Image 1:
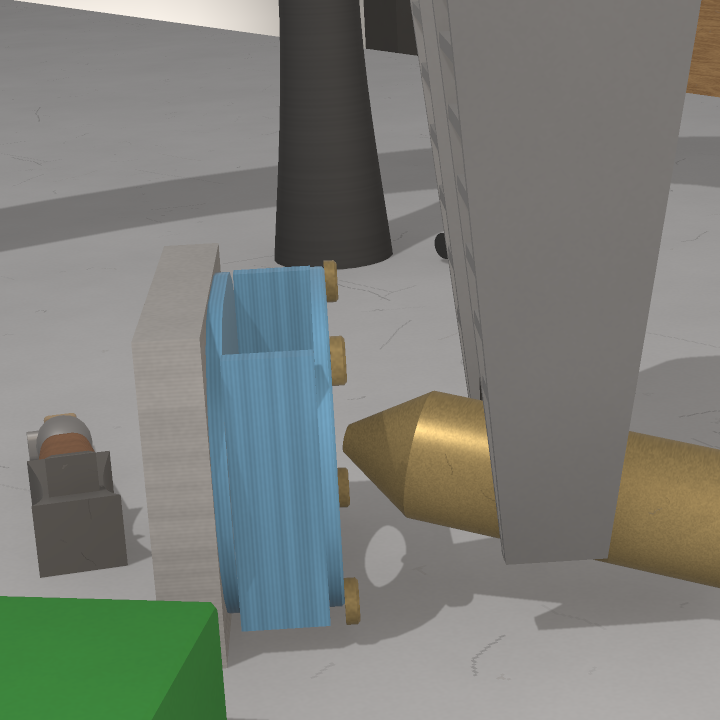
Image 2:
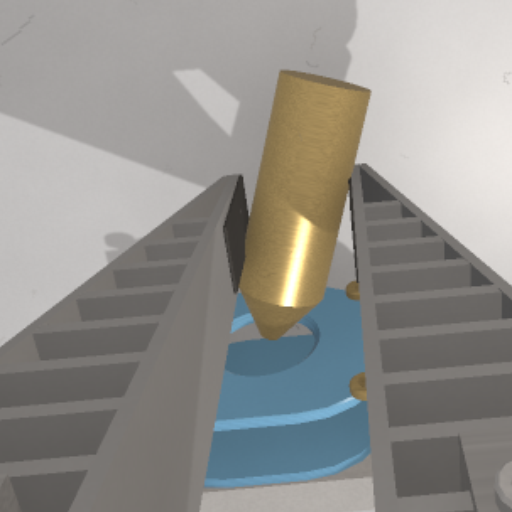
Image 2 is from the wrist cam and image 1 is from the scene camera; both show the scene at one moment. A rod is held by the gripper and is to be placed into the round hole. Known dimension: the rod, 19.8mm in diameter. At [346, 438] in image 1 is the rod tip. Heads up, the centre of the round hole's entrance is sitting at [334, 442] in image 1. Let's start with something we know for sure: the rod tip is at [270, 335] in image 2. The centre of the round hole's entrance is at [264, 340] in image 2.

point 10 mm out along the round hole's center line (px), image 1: [399, 438]
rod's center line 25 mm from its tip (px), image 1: [505, 472]
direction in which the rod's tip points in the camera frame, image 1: [-0.96, -0.20, 0.22]
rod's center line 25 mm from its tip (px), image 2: [292, 232]
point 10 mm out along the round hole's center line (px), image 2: [259, 303]
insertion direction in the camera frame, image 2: [0.08, 0.92, 0.38]
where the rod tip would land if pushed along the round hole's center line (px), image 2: [271, 342]
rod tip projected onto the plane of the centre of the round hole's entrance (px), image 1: [334, 438]
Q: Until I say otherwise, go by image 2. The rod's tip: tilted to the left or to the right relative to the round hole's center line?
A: left
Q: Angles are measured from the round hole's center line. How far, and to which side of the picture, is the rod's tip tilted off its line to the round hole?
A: 19° to the left
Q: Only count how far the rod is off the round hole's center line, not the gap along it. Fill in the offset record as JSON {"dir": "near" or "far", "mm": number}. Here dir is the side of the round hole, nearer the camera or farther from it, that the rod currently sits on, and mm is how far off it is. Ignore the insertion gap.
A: {"dir": "near", "mm": 1.3}
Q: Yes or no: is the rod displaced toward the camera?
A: Yes
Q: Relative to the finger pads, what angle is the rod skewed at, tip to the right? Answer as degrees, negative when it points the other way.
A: -18
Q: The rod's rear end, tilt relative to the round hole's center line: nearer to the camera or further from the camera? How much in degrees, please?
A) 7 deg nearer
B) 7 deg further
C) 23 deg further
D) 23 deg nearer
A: B
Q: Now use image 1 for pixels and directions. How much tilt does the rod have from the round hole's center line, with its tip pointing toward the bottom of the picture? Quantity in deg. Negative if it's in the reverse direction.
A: -15
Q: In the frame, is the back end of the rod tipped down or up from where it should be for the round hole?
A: down
